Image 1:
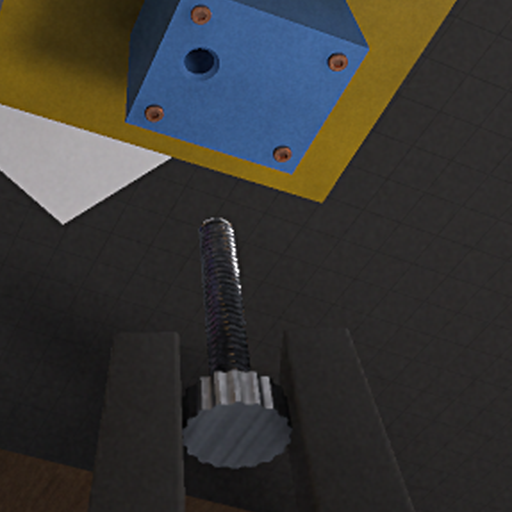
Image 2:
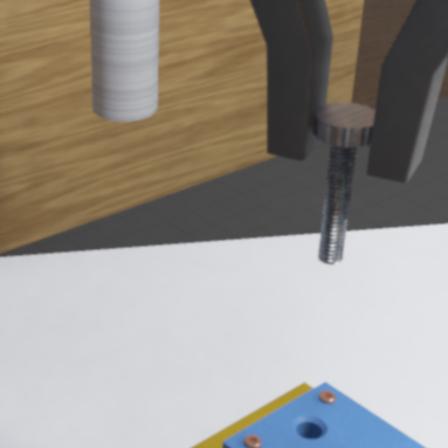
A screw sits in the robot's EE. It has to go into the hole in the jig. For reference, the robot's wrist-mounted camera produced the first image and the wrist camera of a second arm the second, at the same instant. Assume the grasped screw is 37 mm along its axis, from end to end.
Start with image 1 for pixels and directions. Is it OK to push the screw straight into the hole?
Yes. It's lined up and straight, so guide it straight in.

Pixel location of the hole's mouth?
[199, 64]

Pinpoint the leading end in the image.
[216, 229]

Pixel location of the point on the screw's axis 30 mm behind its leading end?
[231, 387]

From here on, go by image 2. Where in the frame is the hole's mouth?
[309, 427]

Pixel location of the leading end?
[330, 258]

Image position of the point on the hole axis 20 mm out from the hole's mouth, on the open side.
[316, 368]

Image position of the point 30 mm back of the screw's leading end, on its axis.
[344, 144]

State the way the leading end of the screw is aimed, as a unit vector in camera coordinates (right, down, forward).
[0.00, 0.86, 0.52]

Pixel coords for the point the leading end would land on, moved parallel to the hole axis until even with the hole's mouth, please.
[309, 428]

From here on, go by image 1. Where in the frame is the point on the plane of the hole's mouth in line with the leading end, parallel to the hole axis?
[199, 65]
